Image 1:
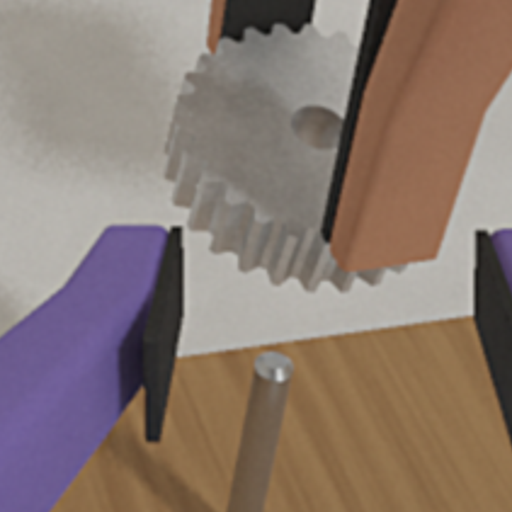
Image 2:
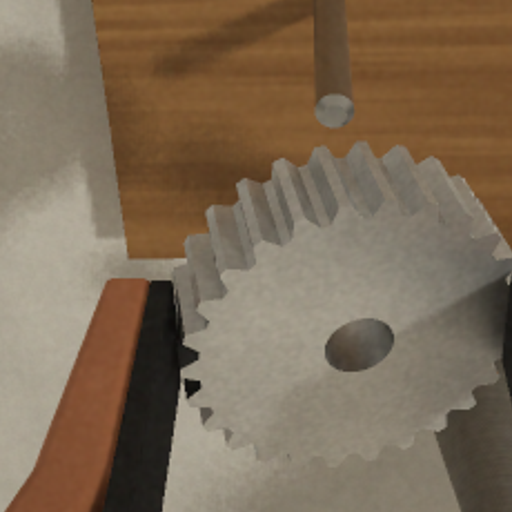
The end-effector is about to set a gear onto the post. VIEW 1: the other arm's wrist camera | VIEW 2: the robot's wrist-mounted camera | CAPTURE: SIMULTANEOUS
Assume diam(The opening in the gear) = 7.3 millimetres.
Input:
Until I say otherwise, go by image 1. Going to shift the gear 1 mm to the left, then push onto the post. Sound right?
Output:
No. That move goes the wrong way. Tilt the gear's back end 6° to the left and 11° away from the viewer, pivoting on its leading end. Move the gear 1 mm to the right. Then push it straight on.

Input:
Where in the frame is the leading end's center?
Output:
[301, 177]

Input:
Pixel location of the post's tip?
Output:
[275, 360]

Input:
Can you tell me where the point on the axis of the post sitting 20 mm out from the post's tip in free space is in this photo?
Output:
[296, 253]

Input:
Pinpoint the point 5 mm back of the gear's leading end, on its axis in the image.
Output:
[310, 152]

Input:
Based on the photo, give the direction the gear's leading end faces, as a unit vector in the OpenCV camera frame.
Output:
[-0.14, 0.68, 0.72]

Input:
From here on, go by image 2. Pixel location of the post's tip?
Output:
[334, 115]

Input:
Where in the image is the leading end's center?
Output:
[335, 280]

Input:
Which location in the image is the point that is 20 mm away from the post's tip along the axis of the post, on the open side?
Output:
[339, 202]

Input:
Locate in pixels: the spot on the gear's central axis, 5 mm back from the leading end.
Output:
[346, 311]

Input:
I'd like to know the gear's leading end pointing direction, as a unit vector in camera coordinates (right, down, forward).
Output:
[-0.22, -0.50, 0.84]

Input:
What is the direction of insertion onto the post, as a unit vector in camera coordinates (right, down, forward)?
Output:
[0.00, -0.51, 0.86]

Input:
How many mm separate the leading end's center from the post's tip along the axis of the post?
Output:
33 mm

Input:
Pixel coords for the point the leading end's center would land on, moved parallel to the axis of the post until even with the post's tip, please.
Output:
[328, 122]

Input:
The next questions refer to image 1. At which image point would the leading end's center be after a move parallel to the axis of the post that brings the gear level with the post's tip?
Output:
[265, 357]
